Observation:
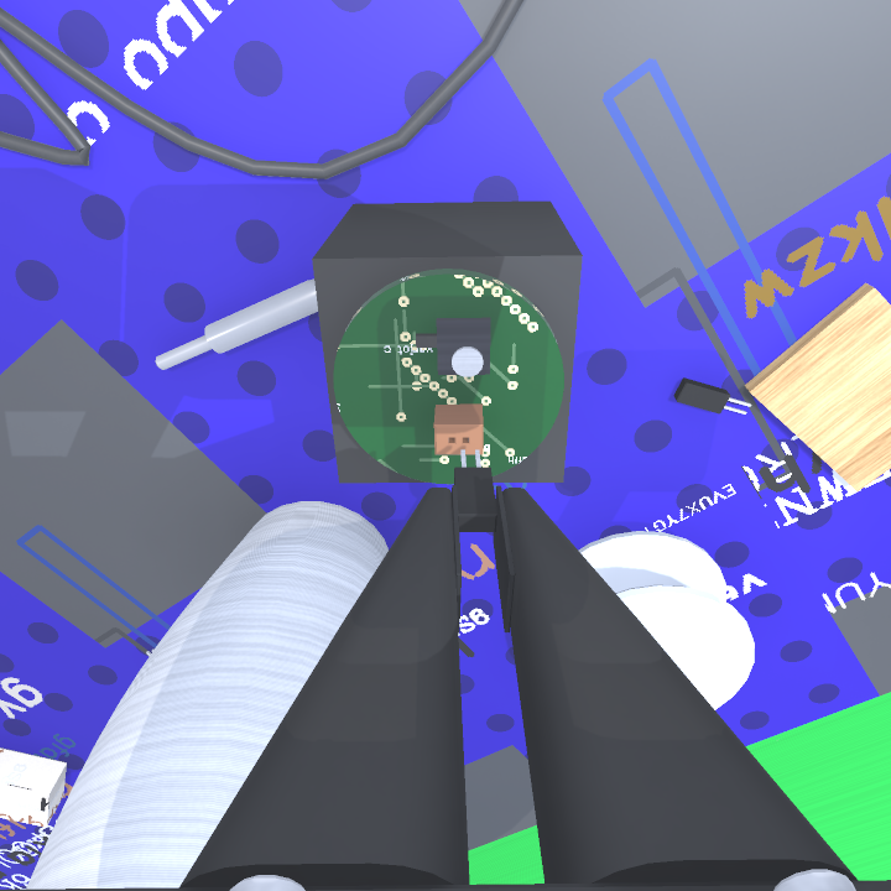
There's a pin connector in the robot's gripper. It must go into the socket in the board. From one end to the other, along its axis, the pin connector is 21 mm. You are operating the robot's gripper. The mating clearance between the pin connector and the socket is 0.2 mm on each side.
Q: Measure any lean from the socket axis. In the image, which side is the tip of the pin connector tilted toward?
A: Left

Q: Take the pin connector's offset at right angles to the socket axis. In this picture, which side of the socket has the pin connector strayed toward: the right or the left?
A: It has strayed toward the right.

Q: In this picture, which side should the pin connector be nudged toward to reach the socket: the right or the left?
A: It should be nudged toward the left.

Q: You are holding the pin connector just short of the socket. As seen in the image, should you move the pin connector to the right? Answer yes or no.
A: No
